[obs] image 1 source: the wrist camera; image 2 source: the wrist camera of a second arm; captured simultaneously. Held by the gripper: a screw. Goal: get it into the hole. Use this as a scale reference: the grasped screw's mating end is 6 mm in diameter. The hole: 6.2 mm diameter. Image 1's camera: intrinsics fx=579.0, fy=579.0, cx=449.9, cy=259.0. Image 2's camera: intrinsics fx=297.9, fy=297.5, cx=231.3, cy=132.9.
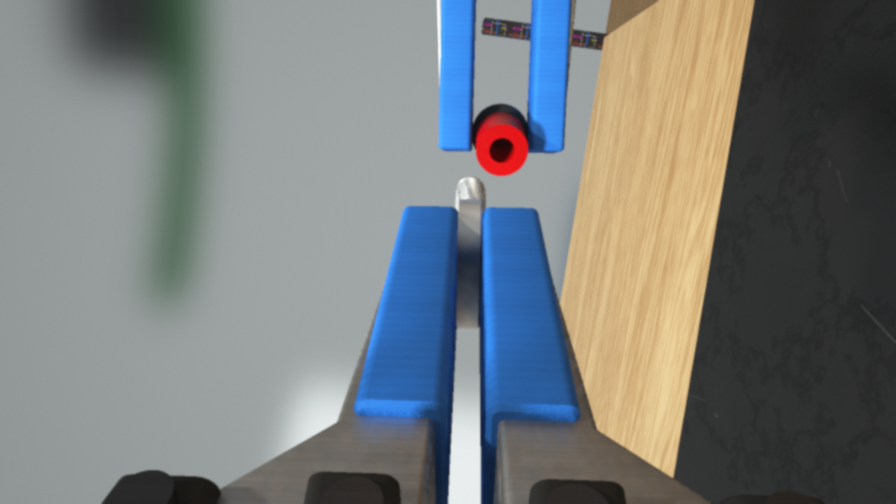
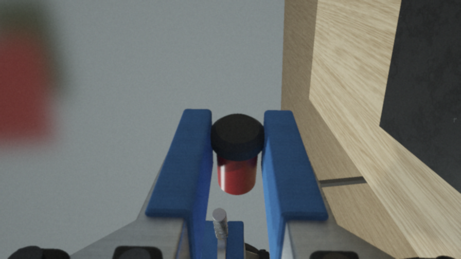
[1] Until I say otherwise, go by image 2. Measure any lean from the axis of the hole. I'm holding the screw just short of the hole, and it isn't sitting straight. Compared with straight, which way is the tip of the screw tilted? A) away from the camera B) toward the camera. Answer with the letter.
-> B
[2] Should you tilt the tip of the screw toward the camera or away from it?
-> away
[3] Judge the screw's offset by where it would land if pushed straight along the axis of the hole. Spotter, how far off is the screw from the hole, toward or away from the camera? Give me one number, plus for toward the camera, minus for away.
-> -2 mm
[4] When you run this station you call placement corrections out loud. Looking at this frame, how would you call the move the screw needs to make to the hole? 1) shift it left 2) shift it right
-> 2
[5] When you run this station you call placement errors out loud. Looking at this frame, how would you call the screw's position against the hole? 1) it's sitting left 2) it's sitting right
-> 1
